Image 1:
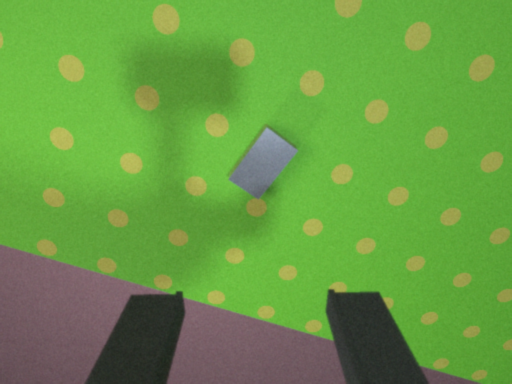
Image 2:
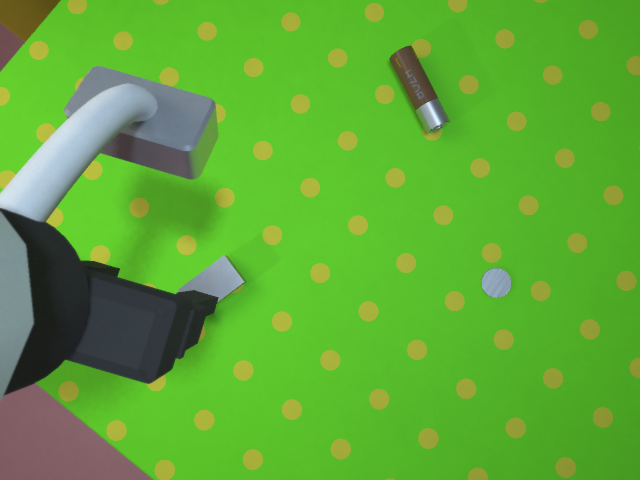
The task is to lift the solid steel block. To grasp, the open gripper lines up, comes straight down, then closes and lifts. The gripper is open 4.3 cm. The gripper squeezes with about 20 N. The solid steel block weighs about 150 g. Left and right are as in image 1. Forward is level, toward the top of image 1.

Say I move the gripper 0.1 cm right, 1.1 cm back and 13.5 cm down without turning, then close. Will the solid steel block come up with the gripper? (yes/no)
yes

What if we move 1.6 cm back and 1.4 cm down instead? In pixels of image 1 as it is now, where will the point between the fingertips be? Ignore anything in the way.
(255, 307)

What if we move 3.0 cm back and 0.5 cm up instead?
(255, 380)

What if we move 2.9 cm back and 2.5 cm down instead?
(255, 309)
